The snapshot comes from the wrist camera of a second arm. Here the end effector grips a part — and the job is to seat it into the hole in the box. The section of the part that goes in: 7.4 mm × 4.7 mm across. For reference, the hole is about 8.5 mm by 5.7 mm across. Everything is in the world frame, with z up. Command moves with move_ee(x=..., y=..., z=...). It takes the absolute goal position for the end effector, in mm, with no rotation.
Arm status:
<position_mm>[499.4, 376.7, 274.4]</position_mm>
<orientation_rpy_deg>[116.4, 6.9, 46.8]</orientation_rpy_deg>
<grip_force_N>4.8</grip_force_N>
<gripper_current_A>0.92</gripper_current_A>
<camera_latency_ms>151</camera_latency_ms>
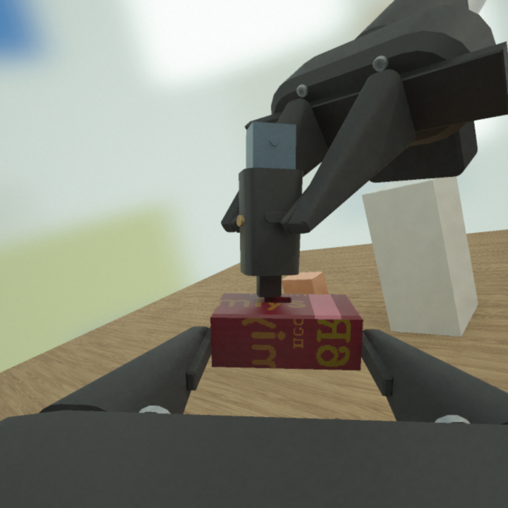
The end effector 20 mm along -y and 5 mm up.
move_ee(x=499.4, y=356.7, z=279.4)
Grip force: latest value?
4.8 N
